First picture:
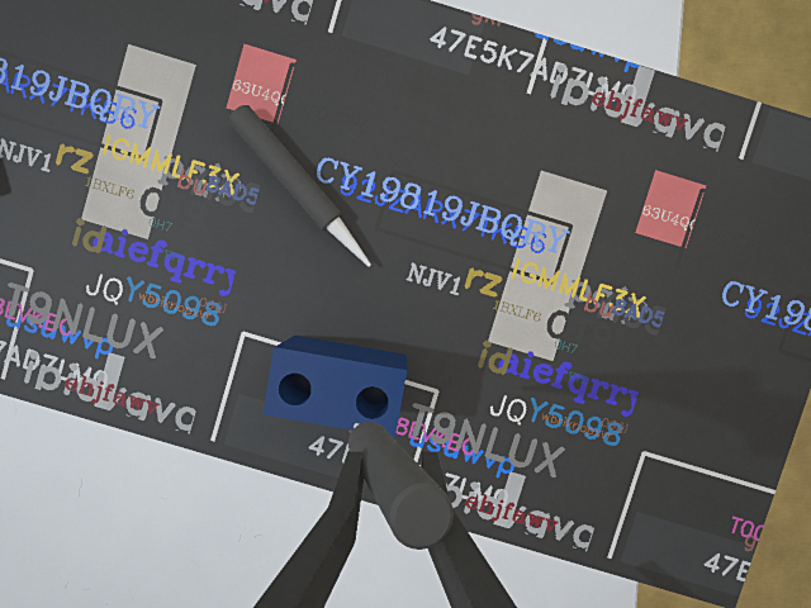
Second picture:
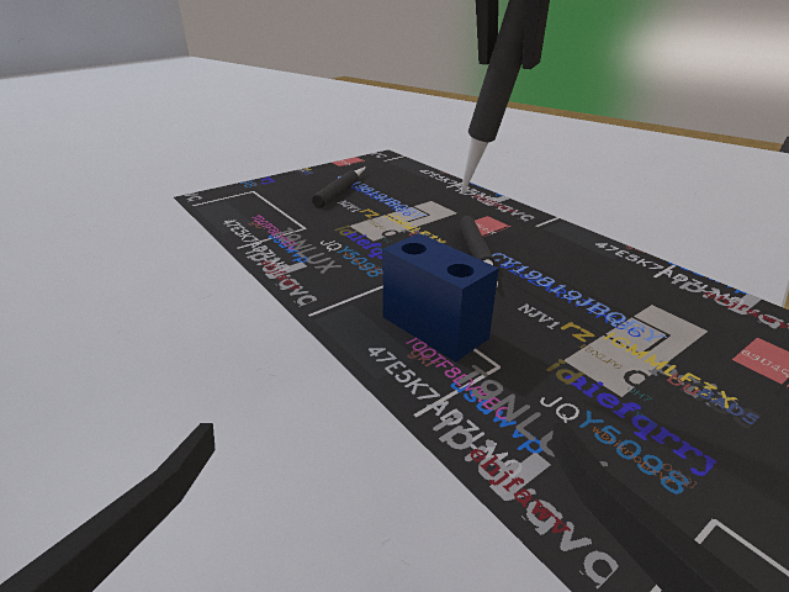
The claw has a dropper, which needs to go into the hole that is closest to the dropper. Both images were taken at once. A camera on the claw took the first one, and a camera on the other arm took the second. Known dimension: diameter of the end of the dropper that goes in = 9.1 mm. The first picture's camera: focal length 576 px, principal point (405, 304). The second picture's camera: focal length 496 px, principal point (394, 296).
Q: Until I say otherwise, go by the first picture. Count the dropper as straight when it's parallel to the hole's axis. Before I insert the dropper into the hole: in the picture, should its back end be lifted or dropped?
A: Dropped
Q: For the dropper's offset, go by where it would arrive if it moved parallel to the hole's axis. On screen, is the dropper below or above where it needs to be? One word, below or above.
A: above
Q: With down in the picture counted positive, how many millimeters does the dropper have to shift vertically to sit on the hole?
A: 1 mm
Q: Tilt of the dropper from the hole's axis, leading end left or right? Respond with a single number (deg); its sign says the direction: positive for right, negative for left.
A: -12
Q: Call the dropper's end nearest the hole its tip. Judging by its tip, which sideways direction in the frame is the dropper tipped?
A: Left
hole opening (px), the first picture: (372, 402)
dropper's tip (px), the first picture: (356, 425)
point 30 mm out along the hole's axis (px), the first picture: (367, 419)
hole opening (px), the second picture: (460, 270)
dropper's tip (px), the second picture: (462, 193)
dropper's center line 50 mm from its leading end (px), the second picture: (495, 92)
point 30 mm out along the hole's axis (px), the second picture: (464, 220)
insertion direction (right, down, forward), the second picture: [0.00, 0.84, 0.54]
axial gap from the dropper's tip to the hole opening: 43 mm
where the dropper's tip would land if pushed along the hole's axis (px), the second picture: (456, 267)
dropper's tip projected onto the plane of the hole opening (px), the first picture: (364, 400)
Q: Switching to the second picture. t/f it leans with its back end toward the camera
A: true
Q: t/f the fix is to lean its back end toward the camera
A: false
